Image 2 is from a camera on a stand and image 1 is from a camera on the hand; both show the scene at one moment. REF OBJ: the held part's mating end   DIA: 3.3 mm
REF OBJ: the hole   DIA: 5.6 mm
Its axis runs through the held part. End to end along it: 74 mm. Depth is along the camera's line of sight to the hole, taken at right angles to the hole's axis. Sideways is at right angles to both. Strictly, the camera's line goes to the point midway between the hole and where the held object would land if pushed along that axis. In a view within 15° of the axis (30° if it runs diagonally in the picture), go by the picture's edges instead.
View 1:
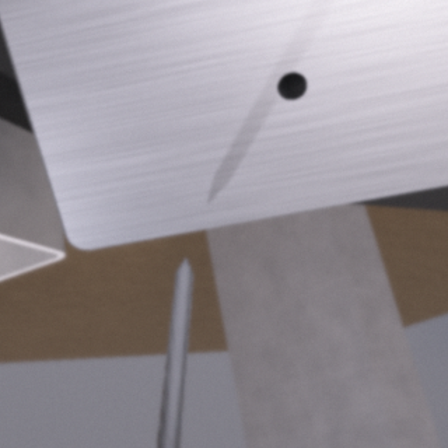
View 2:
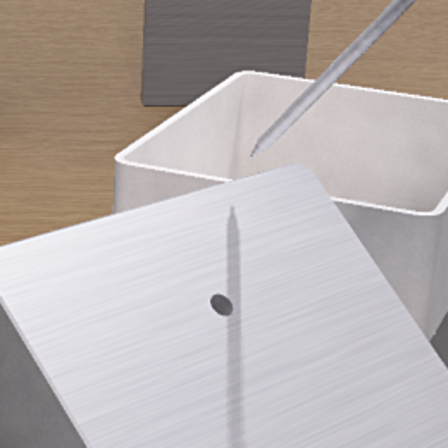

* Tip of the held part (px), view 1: (186,259)
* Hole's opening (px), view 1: (292,86)
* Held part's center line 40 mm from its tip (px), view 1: (169,431)
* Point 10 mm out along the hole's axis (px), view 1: (304,107)
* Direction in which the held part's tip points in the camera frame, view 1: [0.12, -0.40, 0.91]
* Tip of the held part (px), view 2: (250,156)
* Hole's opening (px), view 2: (221,305)
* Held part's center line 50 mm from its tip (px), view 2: (396,9)
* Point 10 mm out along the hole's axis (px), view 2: (245,279)
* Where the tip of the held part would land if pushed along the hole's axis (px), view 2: (234,175)
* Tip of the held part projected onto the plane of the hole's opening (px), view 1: (183,237)
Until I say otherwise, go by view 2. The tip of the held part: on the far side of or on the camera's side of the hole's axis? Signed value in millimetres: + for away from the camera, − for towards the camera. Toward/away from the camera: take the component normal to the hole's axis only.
+34.6
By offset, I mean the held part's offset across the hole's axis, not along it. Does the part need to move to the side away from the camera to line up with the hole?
No
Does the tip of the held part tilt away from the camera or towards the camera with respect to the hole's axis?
Towards
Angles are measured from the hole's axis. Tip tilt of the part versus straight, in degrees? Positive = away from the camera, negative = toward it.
-6°
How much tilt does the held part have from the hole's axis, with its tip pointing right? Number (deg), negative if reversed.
-4
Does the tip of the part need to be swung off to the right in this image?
Yes.
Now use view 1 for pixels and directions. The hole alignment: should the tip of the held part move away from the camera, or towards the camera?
Towards
